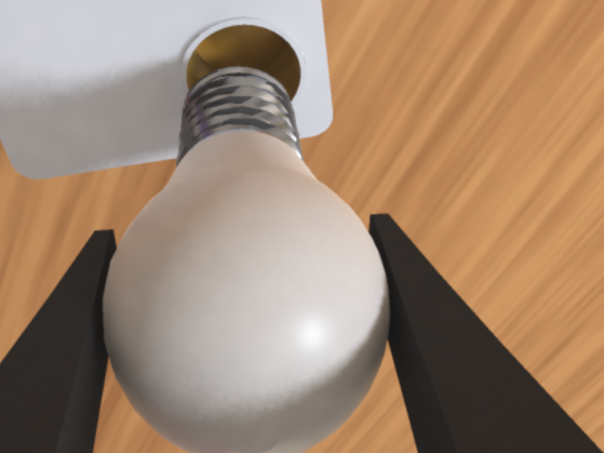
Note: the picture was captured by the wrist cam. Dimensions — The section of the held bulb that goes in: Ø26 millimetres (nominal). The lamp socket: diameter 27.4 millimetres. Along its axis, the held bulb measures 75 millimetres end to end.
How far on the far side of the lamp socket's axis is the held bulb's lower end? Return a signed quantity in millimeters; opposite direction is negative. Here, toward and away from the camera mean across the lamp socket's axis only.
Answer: 4.2
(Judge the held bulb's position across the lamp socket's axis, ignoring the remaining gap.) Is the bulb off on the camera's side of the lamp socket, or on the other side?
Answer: the other side
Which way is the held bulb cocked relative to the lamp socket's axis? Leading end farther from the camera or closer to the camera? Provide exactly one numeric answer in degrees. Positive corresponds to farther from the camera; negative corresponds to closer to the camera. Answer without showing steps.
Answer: 0
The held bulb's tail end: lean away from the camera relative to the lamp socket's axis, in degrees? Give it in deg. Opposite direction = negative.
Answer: 0
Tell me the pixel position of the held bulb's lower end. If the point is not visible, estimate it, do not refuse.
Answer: (237, 112)
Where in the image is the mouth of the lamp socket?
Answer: (243, 76)
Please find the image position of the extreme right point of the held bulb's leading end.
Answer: (288, 109)
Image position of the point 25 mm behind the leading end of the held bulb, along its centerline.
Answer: (241, 182)
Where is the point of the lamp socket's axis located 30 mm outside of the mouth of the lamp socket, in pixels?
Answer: (249, 152)
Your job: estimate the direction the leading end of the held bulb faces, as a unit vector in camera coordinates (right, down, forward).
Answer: [-0.06, -0.52, 0.85]
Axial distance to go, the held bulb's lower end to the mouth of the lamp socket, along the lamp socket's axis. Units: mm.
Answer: 9.1 mm
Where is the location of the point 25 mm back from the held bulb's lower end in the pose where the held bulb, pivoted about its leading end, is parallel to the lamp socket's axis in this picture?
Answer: (241, 182)
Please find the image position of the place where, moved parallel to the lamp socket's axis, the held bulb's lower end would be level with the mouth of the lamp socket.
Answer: (236, 92)
